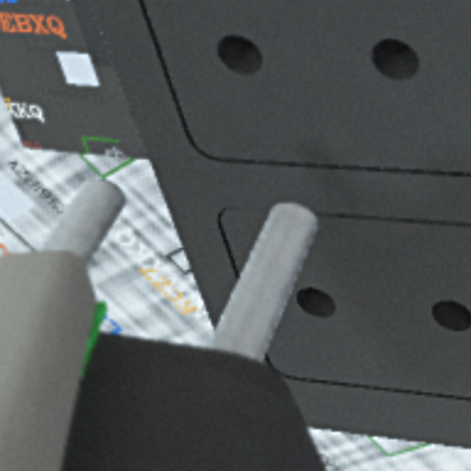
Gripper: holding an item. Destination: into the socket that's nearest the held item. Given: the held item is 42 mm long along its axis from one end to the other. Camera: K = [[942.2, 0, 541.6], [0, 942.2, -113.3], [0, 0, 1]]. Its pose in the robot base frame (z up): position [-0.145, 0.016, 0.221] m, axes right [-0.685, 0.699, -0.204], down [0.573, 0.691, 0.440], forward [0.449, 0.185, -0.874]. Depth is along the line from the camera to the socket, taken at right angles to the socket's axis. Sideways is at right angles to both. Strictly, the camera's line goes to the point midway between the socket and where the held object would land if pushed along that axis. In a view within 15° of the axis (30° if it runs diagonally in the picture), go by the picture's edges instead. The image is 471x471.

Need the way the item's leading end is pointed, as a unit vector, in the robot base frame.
[-0.11, -0.14, -0.98]

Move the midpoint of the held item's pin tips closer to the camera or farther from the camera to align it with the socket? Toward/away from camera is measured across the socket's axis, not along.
Closer

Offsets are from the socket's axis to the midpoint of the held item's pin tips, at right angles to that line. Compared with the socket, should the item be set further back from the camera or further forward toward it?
Further forward

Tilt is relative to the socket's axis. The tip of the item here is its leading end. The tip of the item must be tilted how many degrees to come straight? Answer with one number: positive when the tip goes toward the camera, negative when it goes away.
-8°

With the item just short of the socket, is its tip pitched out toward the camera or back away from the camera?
Out toward the camera

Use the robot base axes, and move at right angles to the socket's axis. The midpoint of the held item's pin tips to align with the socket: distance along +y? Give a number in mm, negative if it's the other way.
+1

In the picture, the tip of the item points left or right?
left

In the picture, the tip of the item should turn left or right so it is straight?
right

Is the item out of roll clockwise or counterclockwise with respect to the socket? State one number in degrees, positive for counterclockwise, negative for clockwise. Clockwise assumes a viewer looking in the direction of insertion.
-5

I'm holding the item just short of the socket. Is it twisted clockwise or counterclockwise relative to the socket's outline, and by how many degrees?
Clockwise, 5 degrees.

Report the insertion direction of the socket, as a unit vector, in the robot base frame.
[0.00, 0.00, -1.00]

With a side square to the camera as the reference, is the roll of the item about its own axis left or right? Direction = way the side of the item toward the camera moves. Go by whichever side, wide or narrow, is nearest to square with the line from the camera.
Left

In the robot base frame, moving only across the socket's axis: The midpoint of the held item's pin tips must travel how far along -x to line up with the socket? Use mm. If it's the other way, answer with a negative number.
+1
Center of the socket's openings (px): (315,57)
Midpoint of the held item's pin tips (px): (200,201)
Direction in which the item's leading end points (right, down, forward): [0.18, -0.59, 0.79]
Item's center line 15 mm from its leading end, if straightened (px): (99,342)
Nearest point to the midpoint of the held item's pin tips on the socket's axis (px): (215,202)
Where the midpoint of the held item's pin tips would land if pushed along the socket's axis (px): (303,57)
